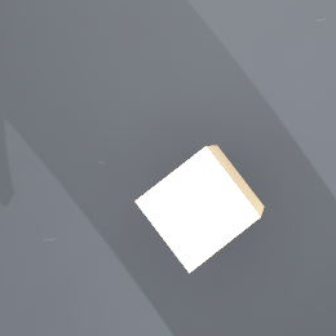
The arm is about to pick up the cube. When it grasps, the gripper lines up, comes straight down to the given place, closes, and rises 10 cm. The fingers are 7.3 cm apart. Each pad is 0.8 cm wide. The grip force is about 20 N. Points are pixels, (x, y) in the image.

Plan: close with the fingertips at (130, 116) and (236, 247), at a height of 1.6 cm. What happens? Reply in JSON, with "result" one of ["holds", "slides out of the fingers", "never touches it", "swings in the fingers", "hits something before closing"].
{"result": "holds"}
